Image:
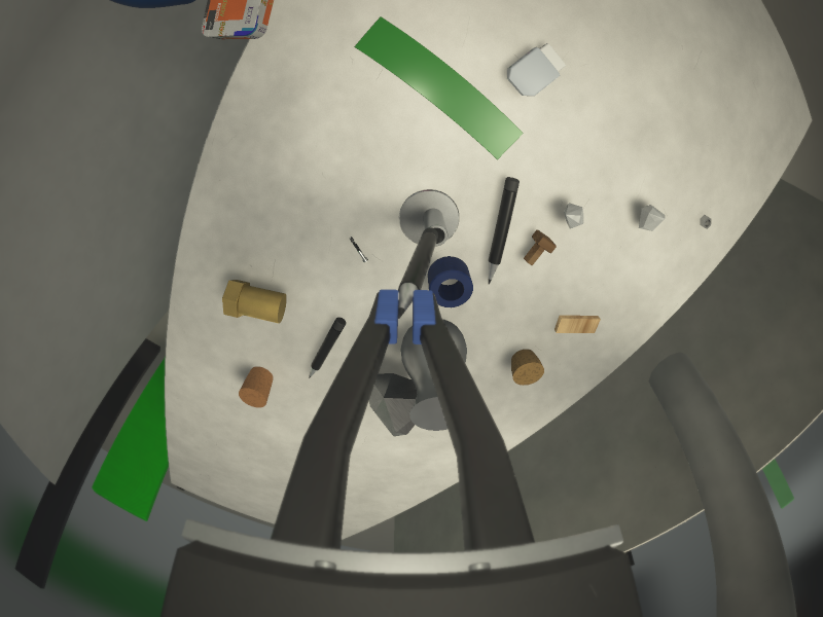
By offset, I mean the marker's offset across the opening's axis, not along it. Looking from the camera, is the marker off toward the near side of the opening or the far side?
Near side

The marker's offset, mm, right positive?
-3.8 mm

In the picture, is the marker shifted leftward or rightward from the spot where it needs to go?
It's shifted leftward.

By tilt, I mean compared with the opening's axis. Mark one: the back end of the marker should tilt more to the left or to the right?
right
